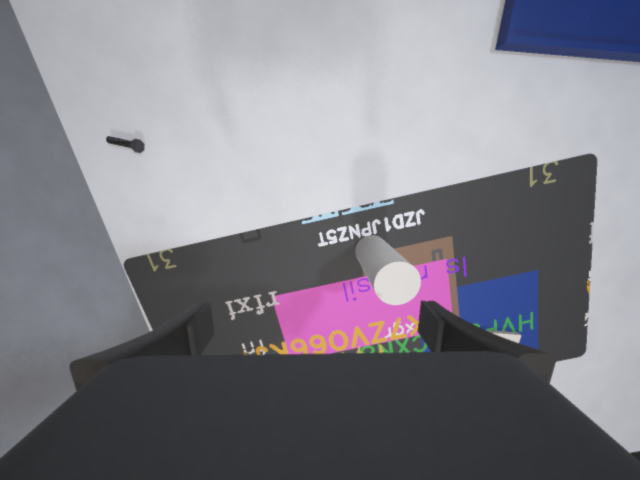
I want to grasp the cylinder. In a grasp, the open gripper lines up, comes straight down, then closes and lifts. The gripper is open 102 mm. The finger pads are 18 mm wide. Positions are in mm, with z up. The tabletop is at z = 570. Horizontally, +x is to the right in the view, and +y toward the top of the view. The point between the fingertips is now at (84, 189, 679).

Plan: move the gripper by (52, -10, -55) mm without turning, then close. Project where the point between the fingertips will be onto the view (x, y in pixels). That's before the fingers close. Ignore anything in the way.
(387, 286)

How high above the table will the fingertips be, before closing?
54 mm

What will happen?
It's held firmly, and lifts cleanly.

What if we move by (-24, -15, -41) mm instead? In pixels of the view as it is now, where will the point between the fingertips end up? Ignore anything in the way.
(281, 303)

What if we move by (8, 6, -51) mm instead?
(328, 267)

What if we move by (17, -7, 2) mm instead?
(350, 331)

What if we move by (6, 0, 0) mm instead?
(329, 316)

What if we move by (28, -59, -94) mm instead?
(345, 317)

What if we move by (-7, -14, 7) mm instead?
(302, 349)

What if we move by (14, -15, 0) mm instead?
(344, 343)

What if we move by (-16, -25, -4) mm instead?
(287, 353)
